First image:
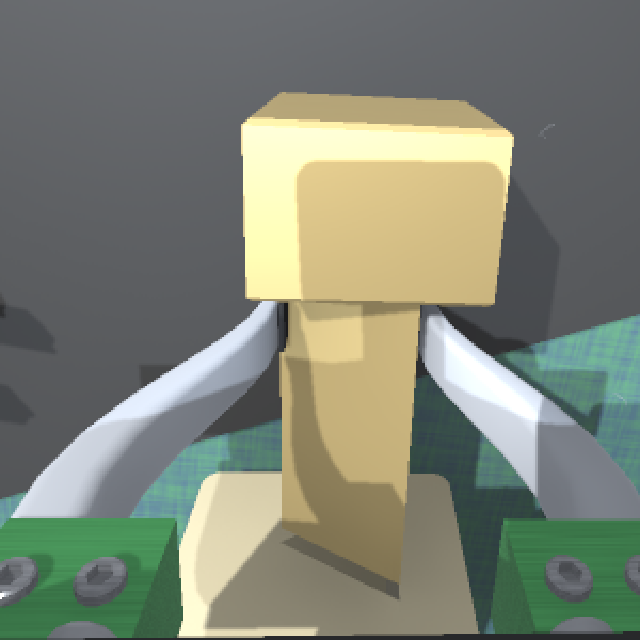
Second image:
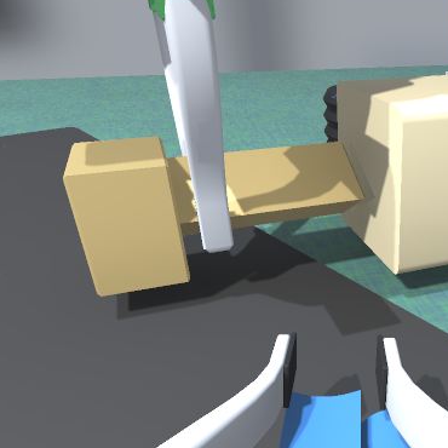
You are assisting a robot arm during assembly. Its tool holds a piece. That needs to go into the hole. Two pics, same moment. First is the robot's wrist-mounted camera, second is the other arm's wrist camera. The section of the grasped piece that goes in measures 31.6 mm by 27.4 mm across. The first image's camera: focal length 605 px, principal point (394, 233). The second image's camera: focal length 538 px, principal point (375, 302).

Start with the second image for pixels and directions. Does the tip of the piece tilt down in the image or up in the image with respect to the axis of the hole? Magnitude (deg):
0°
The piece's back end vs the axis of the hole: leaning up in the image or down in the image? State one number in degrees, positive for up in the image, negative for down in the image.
0
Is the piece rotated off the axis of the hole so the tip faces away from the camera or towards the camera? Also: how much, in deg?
0°
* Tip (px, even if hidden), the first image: (357, 531)
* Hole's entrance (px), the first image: (357, 542)
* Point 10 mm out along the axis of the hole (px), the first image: (358, 509)
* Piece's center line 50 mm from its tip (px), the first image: (365, 349)
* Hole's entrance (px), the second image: (358, 183)
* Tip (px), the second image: (351, 184)
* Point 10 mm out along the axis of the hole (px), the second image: (335, 186)
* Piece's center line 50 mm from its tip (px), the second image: (230, 199)
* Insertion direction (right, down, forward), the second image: [0.93, -0.19, 0.33]
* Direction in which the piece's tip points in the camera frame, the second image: [0.93, -0.19, 0.33]
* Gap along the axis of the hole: 3.1 mm
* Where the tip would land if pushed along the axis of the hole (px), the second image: (358, 183)
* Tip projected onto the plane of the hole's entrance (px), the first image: (357, 542)
